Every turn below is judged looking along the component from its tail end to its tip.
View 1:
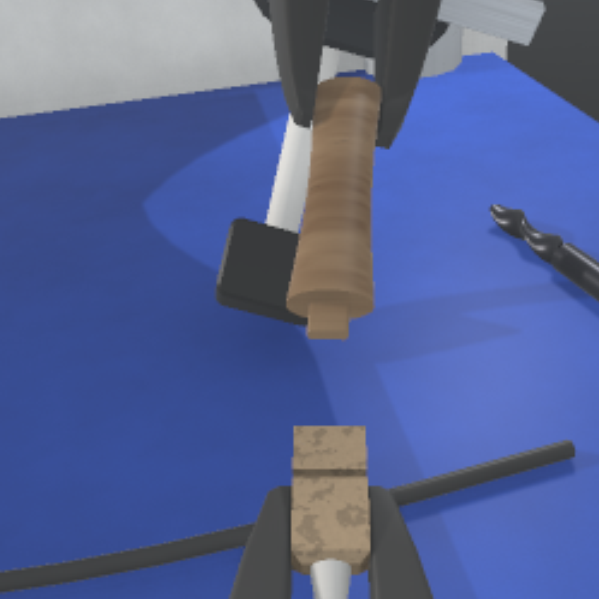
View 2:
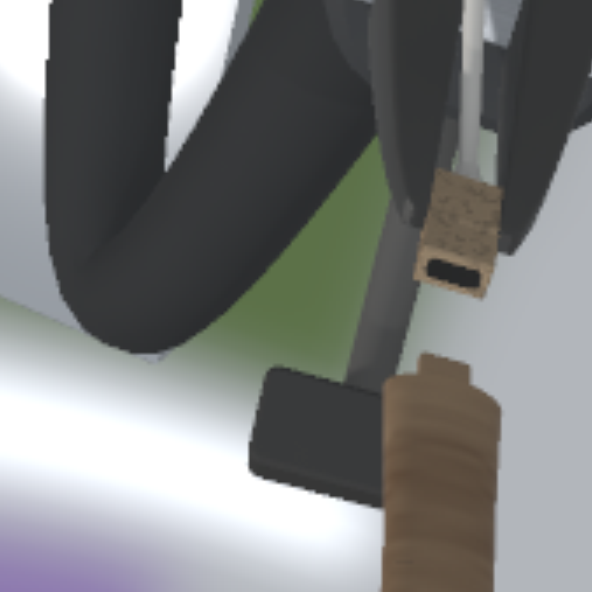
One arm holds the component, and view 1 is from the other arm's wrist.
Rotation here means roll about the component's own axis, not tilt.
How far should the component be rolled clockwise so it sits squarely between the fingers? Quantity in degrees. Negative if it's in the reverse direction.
-16
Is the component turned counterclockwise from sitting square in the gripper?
No
